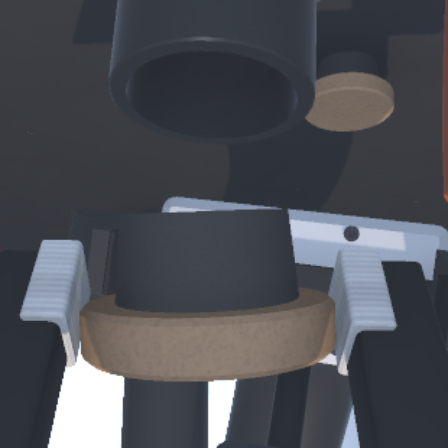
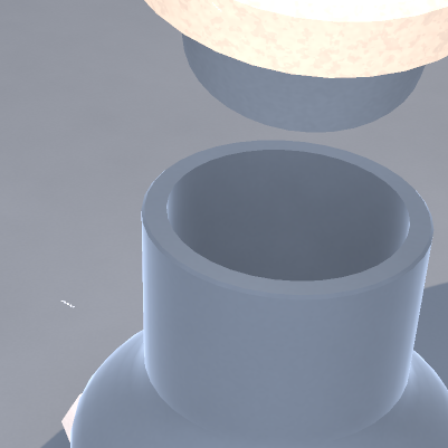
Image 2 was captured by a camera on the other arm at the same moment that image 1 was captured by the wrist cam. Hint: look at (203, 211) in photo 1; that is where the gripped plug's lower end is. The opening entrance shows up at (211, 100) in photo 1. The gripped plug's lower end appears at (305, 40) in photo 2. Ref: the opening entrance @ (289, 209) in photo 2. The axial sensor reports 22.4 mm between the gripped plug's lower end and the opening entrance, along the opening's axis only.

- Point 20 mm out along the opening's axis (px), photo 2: (300, 66)
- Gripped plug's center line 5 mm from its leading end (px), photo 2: (309, 8)
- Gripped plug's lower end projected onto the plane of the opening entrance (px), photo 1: (211, 95)

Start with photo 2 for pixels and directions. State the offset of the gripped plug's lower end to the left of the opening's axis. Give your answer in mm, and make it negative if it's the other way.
-0.3
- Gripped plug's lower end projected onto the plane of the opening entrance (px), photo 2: (292, 202)
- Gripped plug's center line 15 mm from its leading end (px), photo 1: (207, 298)

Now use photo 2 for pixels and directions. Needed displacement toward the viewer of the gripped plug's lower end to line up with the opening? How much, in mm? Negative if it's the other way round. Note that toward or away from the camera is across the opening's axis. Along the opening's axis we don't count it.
1.9

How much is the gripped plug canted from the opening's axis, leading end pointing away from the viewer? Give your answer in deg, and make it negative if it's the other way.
20

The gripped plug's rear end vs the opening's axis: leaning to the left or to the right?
Right

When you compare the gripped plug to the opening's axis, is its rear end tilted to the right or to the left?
Right
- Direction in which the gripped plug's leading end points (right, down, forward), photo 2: [-0.11, 0.53, 0.84]
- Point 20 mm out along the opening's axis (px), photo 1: (204, 202)
